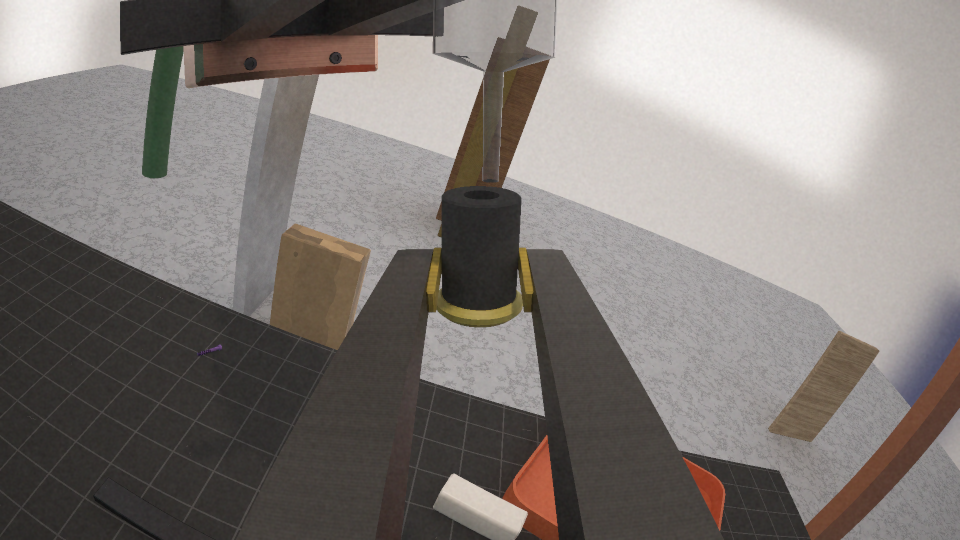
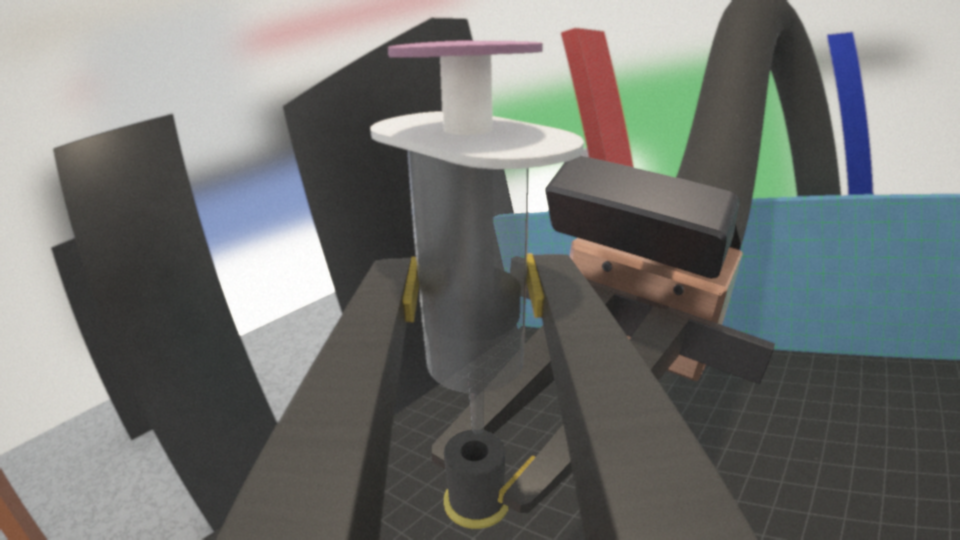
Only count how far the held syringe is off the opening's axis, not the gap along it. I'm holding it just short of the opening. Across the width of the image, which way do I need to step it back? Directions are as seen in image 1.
To the left.
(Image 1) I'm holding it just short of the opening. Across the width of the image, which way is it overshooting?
To the right.
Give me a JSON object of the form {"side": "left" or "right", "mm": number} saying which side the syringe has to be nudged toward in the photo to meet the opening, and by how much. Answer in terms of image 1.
{"side": "left", "mm": 1.6}
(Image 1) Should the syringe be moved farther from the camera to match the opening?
Yes
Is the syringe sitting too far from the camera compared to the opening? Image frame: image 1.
No
